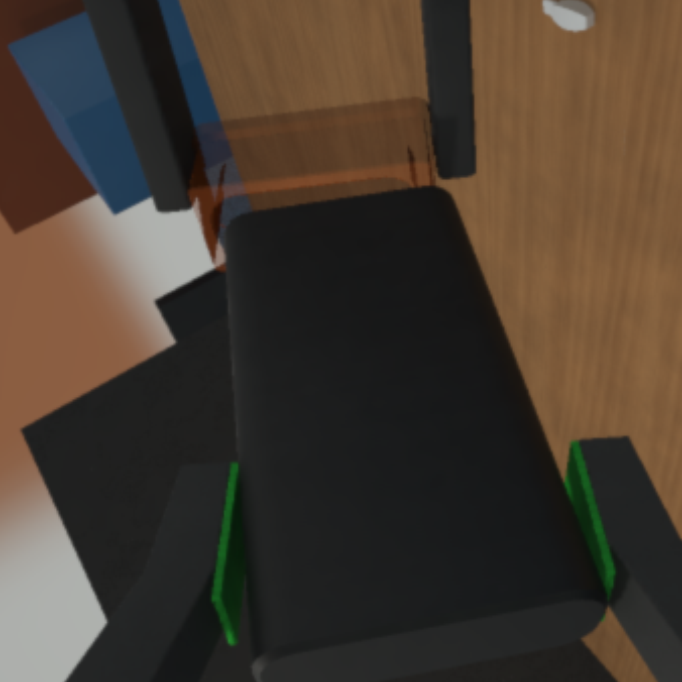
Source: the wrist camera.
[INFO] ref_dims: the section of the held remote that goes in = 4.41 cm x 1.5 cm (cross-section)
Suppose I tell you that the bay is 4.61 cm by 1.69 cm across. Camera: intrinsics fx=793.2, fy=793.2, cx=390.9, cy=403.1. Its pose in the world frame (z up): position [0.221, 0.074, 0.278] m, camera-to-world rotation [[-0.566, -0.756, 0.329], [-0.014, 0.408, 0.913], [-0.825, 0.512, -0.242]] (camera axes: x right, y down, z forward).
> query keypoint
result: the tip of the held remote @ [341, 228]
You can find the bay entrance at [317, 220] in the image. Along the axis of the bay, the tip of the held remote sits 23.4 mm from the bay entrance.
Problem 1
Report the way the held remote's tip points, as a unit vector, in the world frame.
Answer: [0.88, 0.28, -0.39]
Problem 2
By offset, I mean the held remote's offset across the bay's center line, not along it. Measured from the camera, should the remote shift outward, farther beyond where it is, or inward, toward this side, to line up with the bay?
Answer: Outward
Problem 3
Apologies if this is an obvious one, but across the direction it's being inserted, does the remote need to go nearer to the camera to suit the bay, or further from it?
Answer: further
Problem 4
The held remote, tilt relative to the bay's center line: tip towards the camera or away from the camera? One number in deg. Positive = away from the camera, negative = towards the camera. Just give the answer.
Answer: 0.5
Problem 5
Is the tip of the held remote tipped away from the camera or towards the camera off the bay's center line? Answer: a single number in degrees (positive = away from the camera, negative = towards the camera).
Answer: 0.5
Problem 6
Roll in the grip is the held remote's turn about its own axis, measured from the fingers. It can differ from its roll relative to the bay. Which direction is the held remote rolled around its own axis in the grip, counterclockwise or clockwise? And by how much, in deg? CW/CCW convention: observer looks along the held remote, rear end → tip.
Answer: 0.0°
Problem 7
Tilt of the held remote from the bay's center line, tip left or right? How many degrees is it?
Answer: 7.4° left
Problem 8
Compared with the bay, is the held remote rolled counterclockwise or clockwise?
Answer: Clockwise
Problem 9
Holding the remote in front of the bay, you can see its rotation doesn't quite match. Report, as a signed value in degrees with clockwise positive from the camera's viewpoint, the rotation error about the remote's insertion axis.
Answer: +3.1 degrees
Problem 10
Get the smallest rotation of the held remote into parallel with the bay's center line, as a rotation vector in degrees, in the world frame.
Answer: [-2, 7, 1]
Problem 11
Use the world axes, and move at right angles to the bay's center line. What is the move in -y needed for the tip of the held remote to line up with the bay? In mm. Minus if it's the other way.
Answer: -14.5
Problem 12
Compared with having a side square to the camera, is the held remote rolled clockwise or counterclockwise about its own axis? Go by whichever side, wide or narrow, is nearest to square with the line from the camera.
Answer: Clockwise
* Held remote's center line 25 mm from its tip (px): [361, 318]
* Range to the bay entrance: 18.3 cm
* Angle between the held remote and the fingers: 9.8°
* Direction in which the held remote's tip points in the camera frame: [-0.18, -0.75, 0.64]
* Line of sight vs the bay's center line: 36.5°
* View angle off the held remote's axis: 37.4°
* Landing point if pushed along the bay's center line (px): [340, 159]
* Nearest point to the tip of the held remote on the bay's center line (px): [315, 290]
